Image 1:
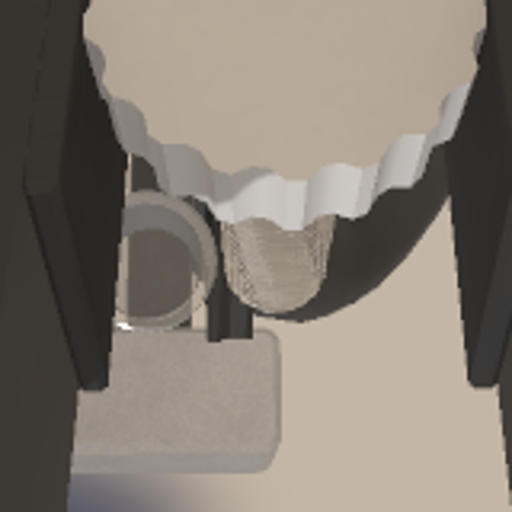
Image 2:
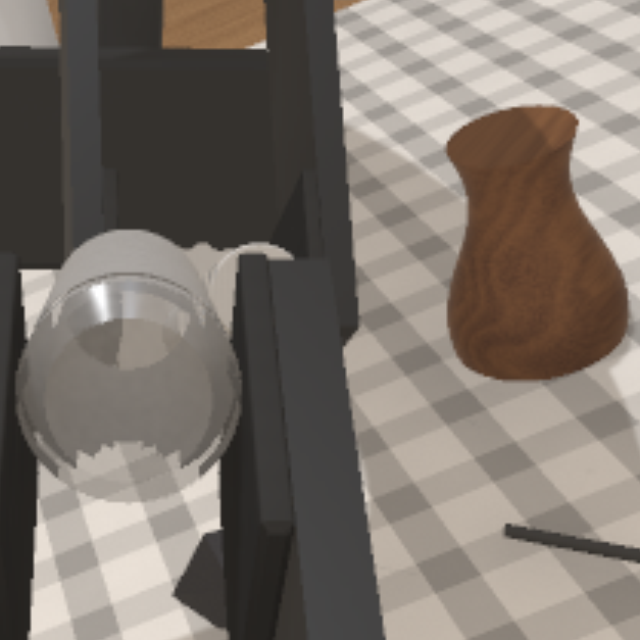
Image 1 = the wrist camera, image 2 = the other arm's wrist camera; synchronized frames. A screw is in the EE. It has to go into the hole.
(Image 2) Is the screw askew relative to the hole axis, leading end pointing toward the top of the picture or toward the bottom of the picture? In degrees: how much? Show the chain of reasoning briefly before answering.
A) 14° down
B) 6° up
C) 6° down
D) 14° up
Leading end at (259, 293)
20 mm back along its center line: (228, 314)
If it were straight, that would be at (241, 269)
The difference has a component of 44.7 px toward the bottom of the picture
At about 9.02 px/mm, that's 44.7 / 9.02 = 5.0 mm
Its rear end leans asin(5.0 / 20) = 14° that way, so its leading end points toward the top of the picture
Answer: D
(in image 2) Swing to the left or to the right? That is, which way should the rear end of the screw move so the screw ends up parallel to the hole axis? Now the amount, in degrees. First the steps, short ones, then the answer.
Leading end at (259, 293)
20 mm back along its center line: (228, 314)
If it were straight, that would be at (241, 269)
The difference has a component of 12.3 px to the left
At about 8.99 px/mm, that's 12.3 / 8.99 = 1.4 mm
Its rear end leans asin(1.4 / 20) = 4° that way, so its leading end points to the right
Answer: Right, 4°
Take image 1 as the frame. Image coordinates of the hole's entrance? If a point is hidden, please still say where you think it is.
(146, 260)
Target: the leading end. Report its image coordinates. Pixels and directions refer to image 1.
(275, 264)
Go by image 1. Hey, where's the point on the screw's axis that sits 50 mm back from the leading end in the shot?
(285, 19)
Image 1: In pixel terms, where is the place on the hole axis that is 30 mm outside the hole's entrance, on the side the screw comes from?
(139, 239)
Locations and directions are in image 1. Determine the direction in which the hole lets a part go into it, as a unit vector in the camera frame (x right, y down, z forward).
[-0.09, 0.16, 0.98]
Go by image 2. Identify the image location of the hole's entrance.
(128, 307)
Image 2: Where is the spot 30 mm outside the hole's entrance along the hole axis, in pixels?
(128, 269)
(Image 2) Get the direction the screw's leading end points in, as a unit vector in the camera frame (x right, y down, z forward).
[0.07, 0.03, -1.00]
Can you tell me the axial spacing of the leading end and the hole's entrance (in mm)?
5.2 mm
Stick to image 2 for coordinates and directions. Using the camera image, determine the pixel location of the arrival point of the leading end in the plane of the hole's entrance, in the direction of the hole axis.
(265, 301)
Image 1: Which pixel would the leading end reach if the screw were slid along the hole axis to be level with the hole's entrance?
(271, 267)
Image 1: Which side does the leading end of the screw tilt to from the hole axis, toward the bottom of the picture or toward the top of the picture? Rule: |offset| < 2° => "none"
Down
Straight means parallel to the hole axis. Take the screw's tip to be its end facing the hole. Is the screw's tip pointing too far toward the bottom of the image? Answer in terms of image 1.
Yes
